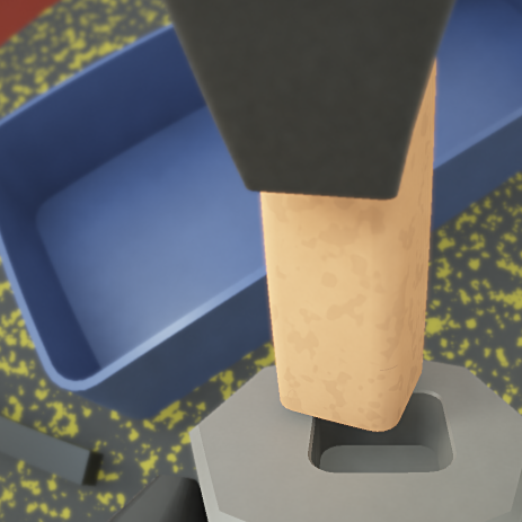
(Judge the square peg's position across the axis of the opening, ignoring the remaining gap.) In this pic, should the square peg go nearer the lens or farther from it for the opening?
Nearer
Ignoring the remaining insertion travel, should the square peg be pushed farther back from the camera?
No.
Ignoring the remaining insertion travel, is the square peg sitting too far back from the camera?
Yes.
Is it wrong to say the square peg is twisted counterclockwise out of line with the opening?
Yes
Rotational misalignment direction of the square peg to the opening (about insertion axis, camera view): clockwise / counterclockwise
clockwise
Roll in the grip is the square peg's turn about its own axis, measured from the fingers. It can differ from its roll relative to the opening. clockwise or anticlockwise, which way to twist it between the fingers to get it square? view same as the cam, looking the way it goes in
anticlockwise
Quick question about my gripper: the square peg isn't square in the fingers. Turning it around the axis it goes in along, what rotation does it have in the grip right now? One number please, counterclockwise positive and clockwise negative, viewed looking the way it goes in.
-14°
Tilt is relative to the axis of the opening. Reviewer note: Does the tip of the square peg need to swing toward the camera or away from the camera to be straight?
The tip needs to swing 6° toward the camera.
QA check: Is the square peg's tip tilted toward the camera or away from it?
The tip is tilted 6° away from the camera.
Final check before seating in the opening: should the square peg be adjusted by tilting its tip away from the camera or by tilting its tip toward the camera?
It should be adjusted by tilting its tip 6° toward the camera.
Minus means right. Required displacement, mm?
-4.3 mm
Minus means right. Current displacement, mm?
4.3 mm
